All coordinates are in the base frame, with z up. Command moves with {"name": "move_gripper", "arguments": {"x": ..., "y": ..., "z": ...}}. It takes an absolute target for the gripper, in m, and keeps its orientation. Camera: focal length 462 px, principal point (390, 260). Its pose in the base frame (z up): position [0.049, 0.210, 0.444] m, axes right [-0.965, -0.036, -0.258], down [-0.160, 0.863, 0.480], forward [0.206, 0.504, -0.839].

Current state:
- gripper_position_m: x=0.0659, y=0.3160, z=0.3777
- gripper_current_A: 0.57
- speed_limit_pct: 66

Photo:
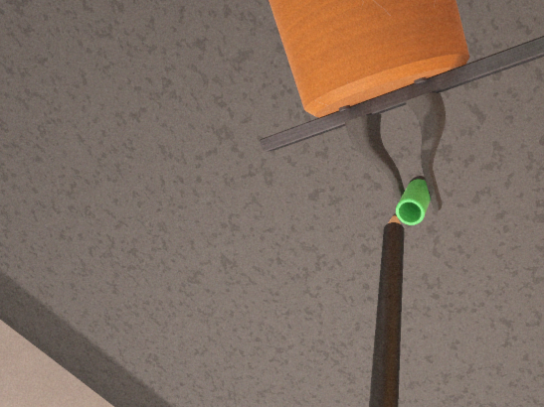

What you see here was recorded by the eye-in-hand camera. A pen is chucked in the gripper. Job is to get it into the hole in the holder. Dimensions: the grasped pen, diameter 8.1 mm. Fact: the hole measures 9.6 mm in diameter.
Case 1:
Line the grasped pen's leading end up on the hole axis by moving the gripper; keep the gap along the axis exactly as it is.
{"name": "move_gripper", "arguments": {"x": 0.0609, "y": 0.3174, "z": 0.3775}}
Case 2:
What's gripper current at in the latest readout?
0.57 A
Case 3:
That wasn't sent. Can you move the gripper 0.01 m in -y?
{"name": "move_gripper", "arguments": {"x": 0.0659, "y": 0.3060, "z": 0.3777}}
